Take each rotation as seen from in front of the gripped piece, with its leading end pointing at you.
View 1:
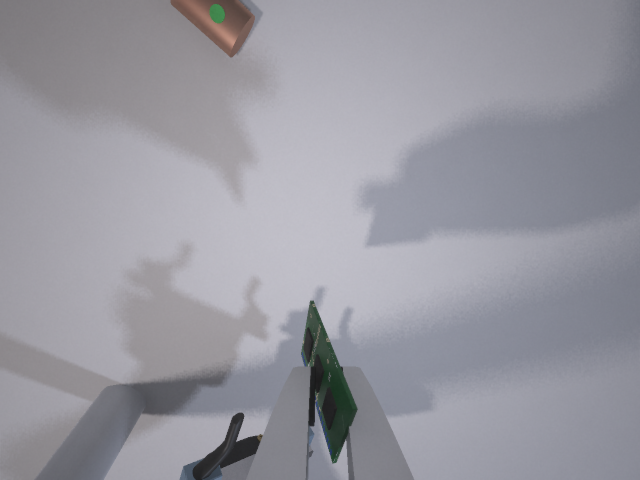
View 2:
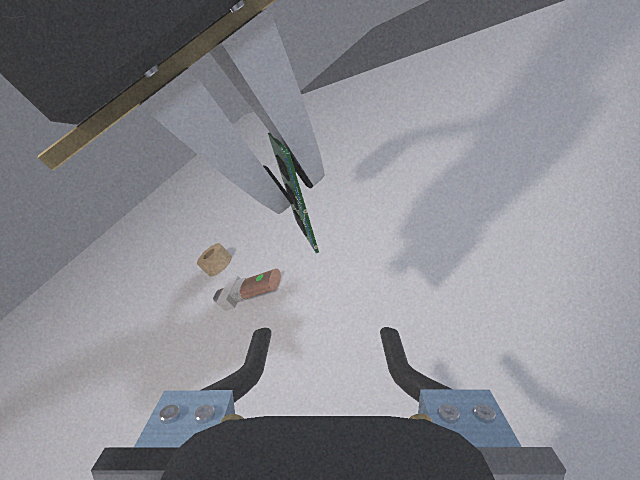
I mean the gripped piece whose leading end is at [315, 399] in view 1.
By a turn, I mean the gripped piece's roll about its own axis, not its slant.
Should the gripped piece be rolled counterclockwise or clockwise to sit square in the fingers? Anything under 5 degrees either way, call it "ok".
Counterclockwise

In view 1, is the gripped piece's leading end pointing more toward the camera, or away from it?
Away
